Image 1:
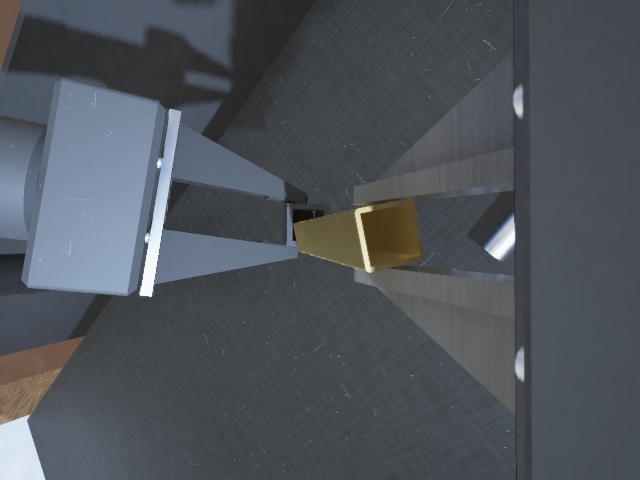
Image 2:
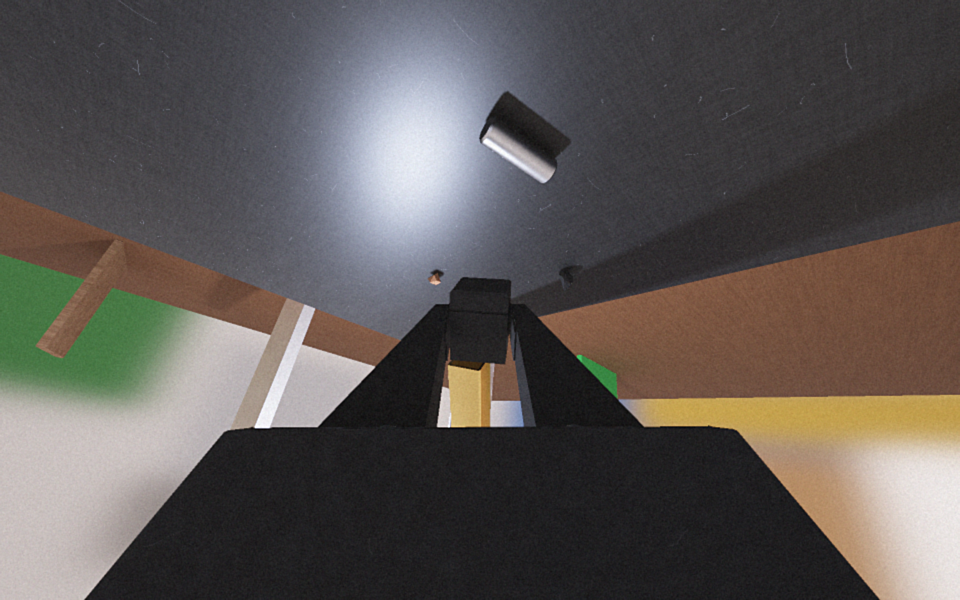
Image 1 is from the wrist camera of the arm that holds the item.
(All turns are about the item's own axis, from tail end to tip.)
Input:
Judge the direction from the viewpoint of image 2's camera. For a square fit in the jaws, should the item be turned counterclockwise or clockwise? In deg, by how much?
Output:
11° counterclockwise
